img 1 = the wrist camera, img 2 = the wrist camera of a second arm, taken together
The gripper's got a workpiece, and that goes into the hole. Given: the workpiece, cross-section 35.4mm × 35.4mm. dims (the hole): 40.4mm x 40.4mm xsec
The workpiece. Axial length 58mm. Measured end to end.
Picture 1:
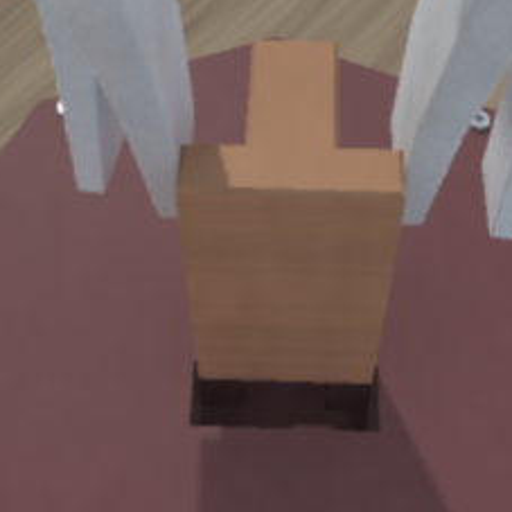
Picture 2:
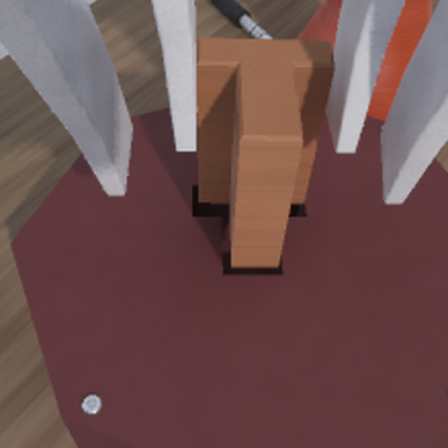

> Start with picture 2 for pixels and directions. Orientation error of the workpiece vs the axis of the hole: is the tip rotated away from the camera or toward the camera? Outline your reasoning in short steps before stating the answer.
Tip at (252, 222)
50 mm back along its center line: (265, 110)
If it were straight, that would be at (263, 98)
The difference has a component of 11.1 px toward the camera
At about 2.46 px/mm, that's 11.1 / 2.46 = 4.5 mm
Its upper end leans asin(4.5 / 50) = 5° that way, so its tip points away from the camera
Answer: away
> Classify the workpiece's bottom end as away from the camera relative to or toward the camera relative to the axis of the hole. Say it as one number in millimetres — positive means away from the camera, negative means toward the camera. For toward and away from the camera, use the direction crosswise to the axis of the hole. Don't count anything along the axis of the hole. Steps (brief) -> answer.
Picture 2: tip at (252, 222), hole at (250, 227)
Picture 1: tip at (287, 311), hole at (286, 343)
Let g be the gap along the axis, d the offset away from picture 2's camera, and s the offset to the right in picture 2
s ≈ 0.6 mm
In picture 2 it looks 1.7 mm out along the axis: 0.65 g + 0.76 d = 1.7
In picture 1 it looks 7.0 mm out along the axis: 0.45 g - 0.89 d + 0.09 s = 7.0
Solving: g = 7.4 mm, d = -4.1 mm
Answer: -4.1
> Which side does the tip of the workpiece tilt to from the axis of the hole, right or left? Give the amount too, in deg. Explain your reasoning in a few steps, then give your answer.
Tip at (252, 222)
50 mm back along its center line: (265, 110)
If it were straight, that would be at (263, 98)
The difference has a component of 2.9 px right
At about 3.84 px/mm, that's 2.9 / 3.84 = 0.8 mm
Its upper end leans asin(0.8 / 50) = 1° that way, so its tip points left
Answer: 1° left
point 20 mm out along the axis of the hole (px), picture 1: (288, 299)
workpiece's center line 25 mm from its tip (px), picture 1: (289, 239)
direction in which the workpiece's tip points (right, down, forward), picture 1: [0.00, 0.54, 0.84]
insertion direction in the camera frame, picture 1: [0.00, 0.46, 0.89]
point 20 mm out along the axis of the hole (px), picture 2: (253, 186)
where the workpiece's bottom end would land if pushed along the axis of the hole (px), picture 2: (251, 236)
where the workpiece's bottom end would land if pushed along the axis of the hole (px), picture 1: (286, 327)
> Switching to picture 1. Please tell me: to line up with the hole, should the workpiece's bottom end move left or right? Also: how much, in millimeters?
0.1 mm right
